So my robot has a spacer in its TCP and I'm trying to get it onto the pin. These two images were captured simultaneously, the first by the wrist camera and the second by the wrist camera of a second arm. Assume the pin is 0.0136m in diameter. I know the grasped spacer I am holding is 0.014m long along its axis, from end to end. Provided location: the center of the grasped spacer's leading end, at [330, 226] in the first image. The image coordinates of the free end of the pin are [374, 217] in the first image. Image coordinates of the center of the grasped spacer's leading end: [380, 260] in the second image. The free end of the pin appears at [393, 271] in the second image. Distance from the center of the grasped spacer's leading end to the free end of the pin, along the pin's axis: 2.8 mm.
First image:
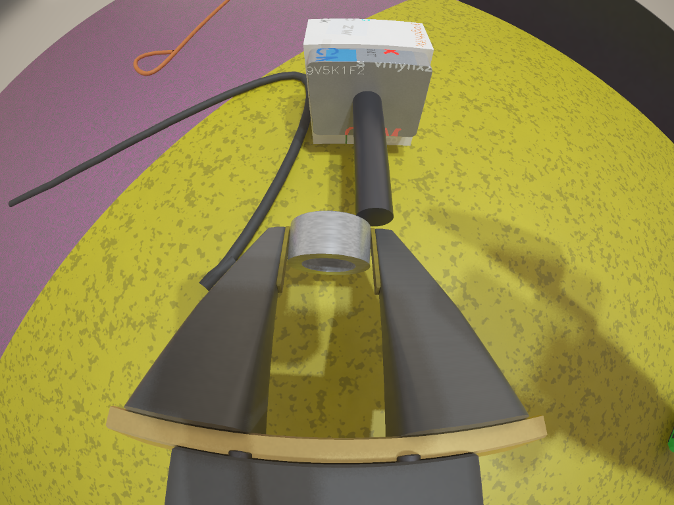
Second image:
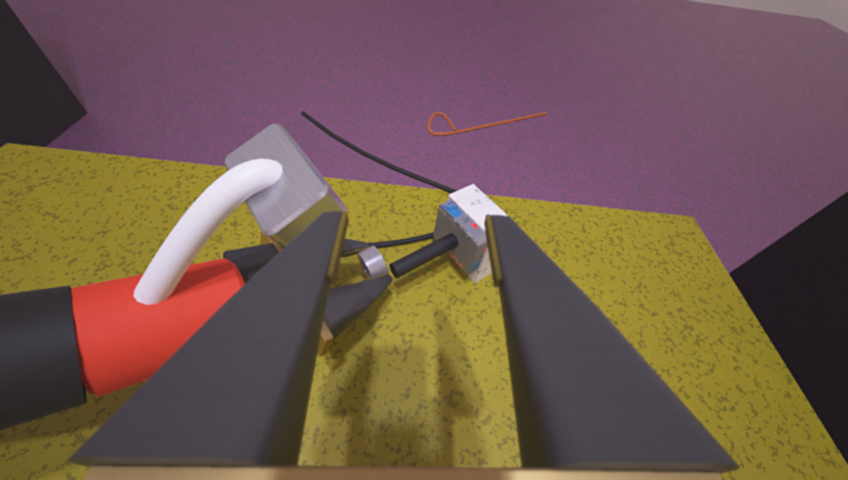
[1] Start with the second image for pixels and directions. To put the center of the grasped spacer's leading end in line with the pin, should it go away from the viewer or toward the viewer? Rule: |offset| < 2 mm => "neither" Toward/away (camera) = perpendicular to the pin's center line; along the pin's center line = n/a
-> Toward
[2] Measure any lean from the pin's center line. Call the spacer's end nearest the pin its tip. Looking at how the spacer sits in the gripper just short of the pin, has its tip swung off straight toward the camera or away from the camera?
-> Its tip has swung 6° toward the camera.
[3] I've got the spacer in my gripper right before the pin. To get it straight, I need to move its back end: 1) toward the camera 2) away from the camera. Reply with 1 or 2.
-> 1
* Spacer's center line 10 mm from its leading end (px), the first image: [329, 254]
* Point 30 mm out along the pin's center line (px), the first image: [377, 300]
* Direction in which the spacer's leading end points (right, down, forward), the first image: [0.04, -0.96, 0.29]
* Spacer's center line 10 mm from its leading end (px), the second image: [369, 266]
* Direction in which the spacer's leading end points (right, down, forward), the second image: [0.83, -0.45, 0.33]
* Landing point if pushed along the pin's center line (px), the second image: [383, 259]
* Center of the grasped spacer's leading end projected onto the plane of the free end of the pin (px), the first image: [330, 219]
